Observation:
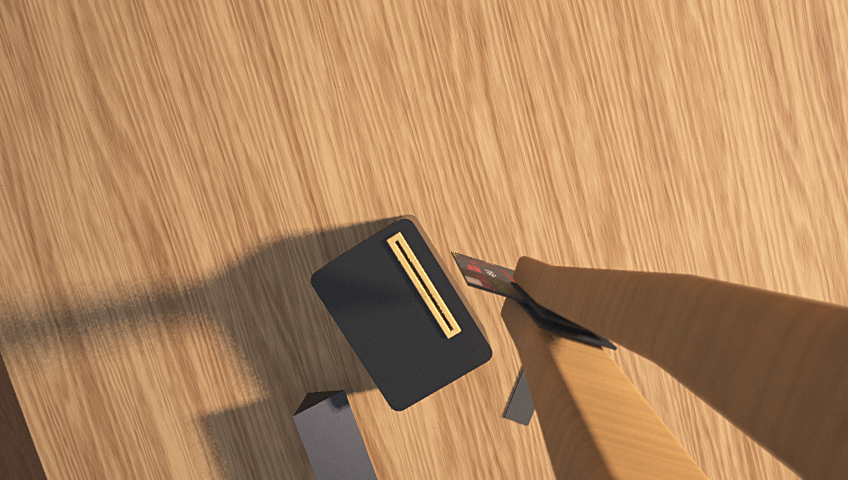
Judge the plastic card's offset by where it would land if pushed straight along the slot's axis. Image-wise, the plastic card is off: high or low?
High
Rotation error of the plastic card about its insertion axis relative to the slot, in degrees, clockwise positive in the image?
-41
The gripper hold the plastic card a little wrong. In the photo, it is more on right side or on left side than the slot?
Right side
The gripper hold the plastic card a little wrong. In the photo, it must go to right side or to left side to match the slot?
Left side
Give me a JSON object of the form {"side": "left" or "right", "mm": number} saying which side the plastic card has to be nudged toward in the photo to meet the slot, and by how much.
{"side": "left", "mm": 39.0}
